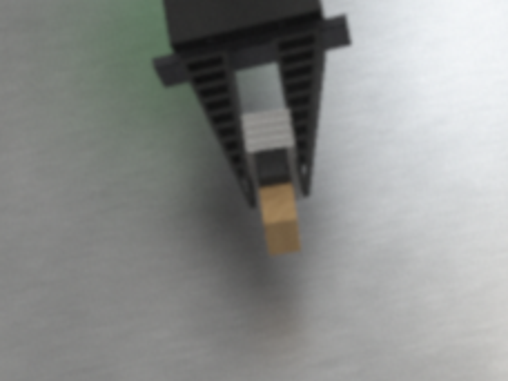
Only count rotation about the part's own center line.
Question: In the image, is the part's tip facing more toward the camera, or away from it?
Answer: toward
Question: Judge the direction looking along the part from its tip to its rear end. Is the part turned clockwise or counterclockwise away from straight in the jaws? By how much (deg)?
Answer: clockwise, 6°
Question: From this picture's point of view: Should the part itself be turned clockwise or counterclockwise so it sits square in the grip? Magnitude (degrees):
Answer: counterclockwise, 6°
